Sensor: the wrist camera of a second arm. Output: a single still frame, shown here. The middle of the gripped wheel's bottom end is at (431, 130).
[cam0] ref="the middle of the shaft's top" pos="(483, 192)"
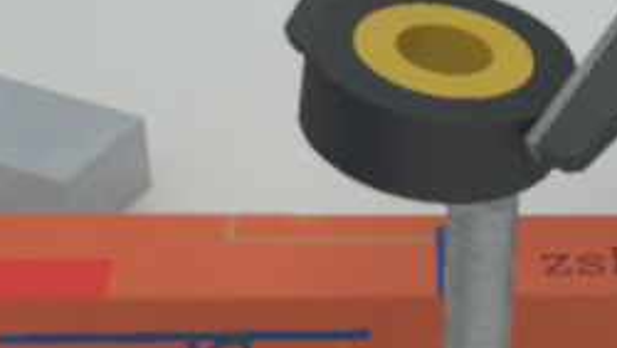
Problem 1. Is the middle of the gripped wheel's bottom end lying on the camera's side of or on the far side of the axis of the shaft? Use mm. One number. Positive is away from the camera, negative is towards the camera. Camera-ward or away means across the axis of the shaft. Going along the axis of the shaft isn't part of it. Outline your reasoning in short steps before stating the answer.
Leading end at (431, 130), shaft at (483, 192)
Gap along the axis ≈ 14.9 mm
Pushed straight on, it lands at (429, 226)
Its miss has a component of 35.4 px towards the camera
Scale that way ≈ 4.41 px/mm
Offset = 35.4 / 4.41 = 8.0 mm
Answer: -8.0
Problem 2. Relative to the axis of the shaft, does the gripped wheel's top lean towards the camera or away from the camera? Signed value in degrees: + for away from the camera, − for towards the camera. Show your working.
Leading end at (431, 130)
10 mm back along its center line: (442, 62)
If it were straight, that would be at (432, 62)
The difference has a component of 0.3 px away from the camera
At about 4.21 px/mm, that's 0.3 / 4.21 = 0.1 mm
Its top leans asin(0.1 / 10) = 1° that way, so its leading end points towards the camera
Answer: 1
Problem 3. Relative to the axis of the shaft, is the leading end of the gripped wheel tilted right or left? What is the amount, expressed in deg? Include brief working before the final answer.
Leading end at (431, 130)
10 mm back along its center line: (442, 62)
If it were straight, that would be at (432, 62)
The difference has a component of 10.0 px right
At about 8.3 px/mm, that's 10.0 / 8.3 = 1.2 mm
Its top leans asin(1.2 / 10) = 7° that way, so its leading end points left
Answer: 7° left
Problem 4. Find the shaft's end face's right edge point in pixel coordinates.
(519, 193)
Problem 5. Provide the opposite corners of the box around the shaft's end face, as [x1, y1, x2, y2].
[447, 171, 519, 213]
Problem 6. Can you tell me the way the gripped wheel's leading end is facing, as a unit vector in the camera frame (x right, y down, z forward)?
[-0.23, 0.80, 0.55]
